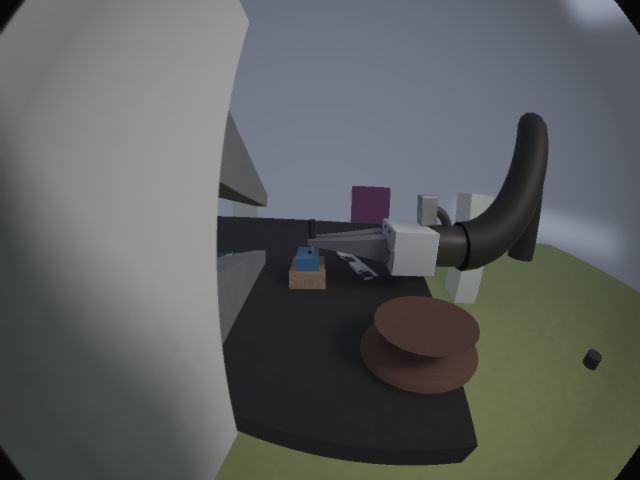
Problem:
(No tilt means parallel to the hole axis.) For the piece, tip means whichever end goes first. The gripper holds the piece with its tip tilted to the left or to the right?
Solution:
The tip is tilted to the right.

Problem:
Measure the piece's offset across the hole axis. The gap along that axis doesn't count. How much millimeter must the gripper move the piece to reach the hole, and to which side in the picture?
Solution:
5.3 mm to the left
